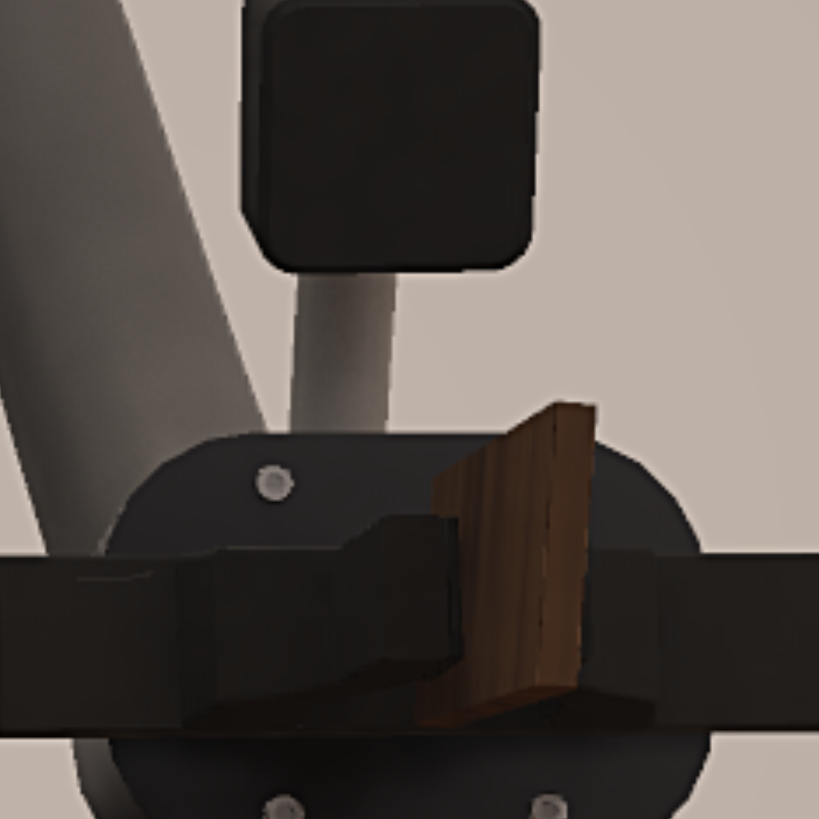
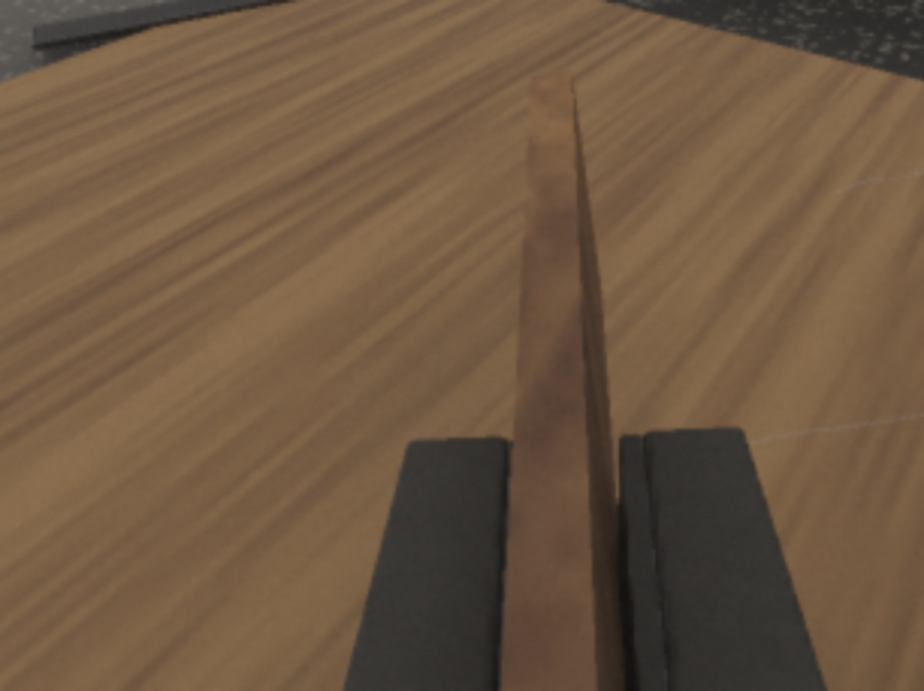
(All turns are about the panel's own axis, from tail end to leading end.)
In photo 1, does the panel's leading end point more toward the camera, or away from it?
toward

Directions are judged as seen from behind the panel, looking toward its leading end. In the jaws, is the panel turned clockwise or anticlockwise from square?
anticlockwise

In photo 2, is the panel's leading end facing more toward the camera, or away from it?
away

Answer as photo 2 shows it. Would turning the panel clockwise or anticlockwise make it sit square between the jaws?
clockwise
